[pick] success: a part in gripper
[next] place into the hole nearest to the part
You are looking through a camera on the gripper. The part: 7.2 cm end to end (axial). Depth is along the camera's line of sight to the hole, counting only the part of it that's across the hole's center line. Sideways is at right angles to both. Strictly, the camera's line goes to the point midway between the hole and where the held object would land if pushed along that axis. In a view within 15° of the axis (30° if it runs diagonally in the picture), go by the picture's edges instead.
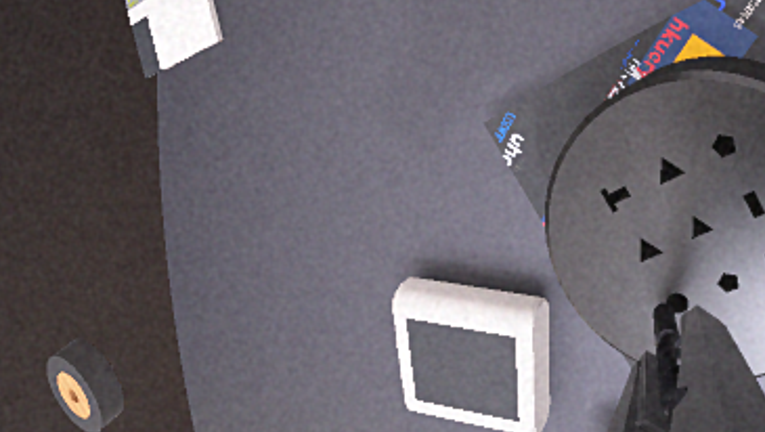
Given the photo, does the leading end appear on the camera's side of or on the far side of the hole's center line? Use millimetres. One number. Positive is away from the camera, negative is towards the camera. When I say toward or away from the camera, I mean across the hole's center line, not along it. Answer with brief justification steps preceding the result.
Leading end at (663, 313), hole at (677, 303)
Gap along the axis ≈ 3.0 mm
Pushed straight in, it lands at (666, 307)
Its miss has a component of 8.4 px away from the camera
Scale that way ≈ 3.65 px/mm
Offset = 8.4 / 3.65 = 2.3 mm
=> 2.3

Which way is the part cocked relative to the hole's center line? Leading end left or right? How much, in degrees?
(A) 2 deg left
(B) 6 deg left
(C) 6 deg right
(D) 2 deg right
B

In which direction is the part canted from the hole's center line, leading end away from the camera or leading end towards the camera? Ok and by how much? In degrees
Away, 21 deg

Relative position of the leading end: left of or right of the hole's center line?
Left
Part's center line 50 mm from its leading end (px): (671, 364)
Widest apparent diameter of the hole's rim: 23 px
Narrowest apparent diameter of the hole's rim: 20 px
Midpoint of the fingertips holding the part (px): (678, 342)
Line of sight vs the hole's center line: 28 deg
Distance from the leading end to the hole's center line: 3.1 mm
